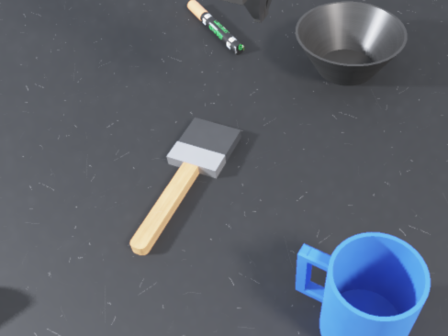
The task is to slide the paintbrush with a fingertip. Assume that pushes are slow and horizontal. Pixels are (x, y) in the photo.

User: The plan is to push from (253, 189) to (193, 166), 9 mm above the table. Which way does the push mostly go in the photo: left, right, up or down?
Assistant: left

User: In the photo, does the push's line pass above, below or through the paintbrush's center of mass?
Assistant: Through it

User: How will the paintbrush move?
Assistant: It slides along with almost no turn.
